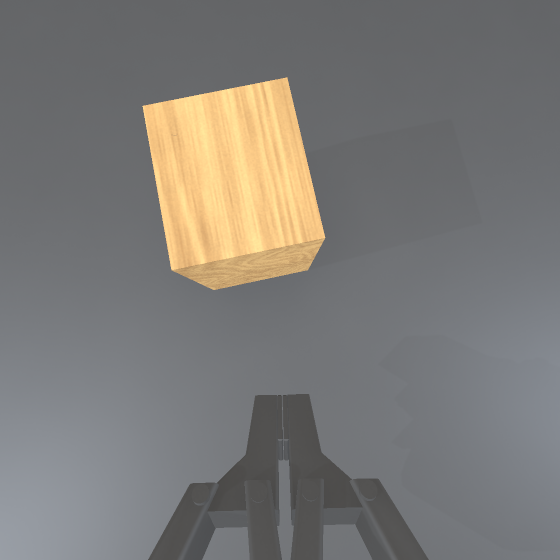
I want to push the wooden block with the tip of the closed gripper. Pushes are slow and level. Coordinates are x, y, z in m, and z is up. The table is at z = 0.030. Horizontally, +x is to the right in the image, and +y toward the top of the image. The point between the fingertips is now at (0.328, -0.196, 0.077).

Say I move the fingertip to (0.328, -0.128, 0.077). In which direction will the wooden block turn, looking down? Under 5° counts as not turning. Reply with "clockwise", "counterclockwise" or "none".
counterclockwise

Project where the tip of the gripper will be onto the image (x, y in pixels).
(283, 219)

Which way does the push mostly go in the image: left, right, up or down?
up

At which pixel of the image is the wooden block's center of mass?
(242, 205)

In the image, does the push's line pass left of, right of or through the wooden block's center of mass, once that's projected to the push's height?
Right of it
